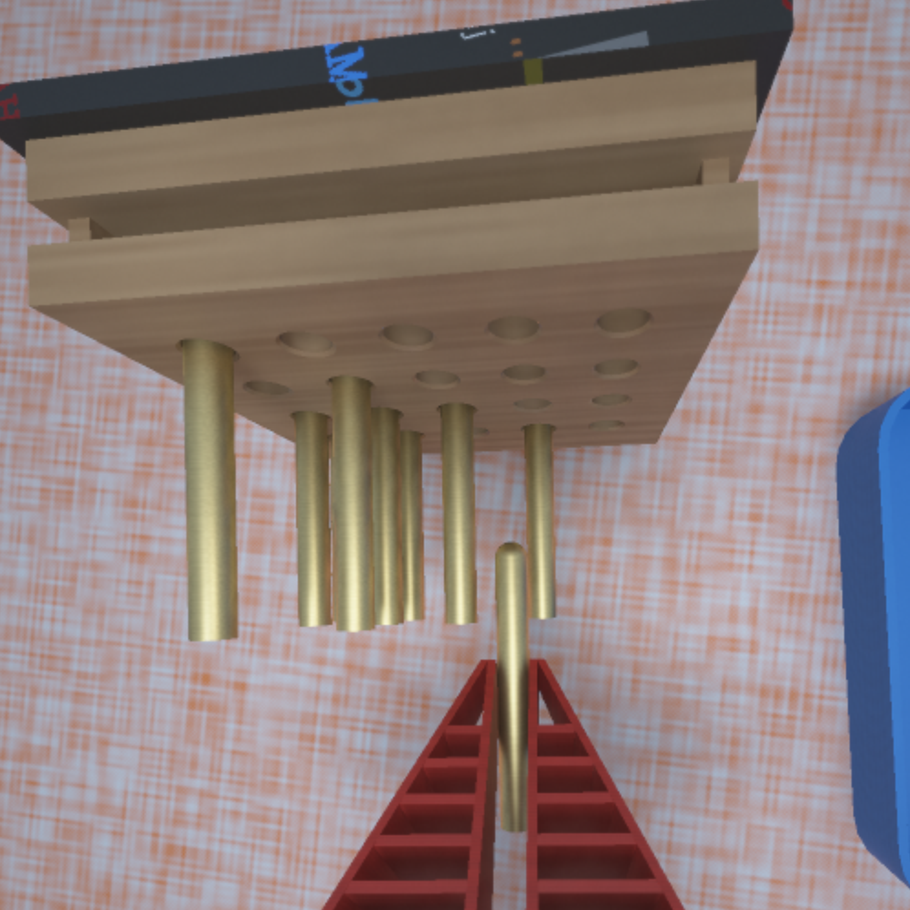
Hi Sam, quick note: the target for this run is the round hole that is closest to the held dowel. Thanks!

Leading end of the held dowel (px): (510, 542)
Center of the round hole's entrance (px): (532, 405)
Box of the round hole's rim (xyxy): [514, 399, 550, 412]
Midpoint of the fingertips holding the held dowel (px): (514, 674)
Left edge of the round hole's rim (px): (514, 406)
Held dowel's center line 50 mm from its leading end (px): (516, 796)
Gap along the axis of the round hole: 26.8 mm
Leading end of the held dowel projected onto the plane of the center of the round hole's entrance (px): (507, 405)
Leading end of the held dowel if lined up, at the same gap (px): (535, 541)

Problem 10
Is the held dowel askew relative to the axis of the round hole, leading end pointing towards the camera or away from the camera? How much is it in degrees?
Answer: 0 degrees

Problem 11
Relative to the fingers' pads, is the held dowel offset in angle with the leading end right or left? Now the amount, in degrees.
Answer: 0 degrees

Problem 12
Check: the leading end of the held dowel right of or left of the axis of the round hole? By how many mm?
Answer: Left, 4.9 mm

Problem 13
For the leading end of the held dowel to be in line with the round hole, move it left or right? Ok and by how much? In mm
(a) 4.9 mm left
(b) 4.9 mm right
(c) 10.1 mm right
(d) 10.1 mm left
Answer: b
